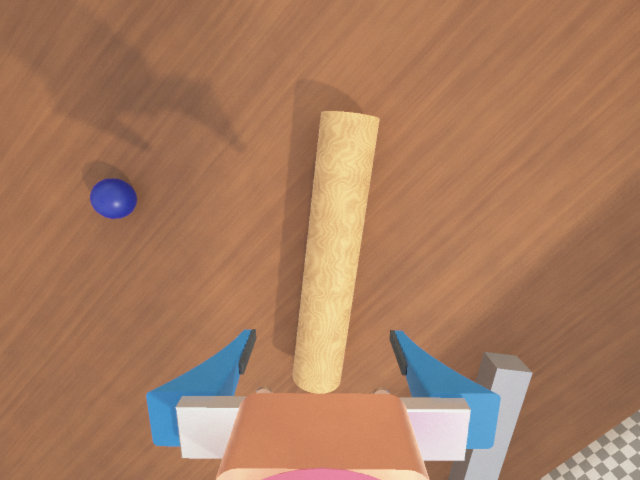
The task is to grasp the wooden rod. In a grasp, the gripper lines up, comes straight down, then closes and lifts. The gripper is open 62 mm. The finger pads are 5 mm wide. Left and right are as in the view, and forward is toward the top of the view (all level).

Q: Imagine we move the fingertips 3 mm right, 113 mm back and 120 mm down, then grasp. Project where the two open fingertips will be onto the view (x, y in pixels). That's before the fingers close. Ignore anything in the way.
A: (291, 378) and (361, 379)

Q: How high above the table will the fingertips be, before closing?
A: 11 mm

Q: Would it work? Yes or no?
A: No
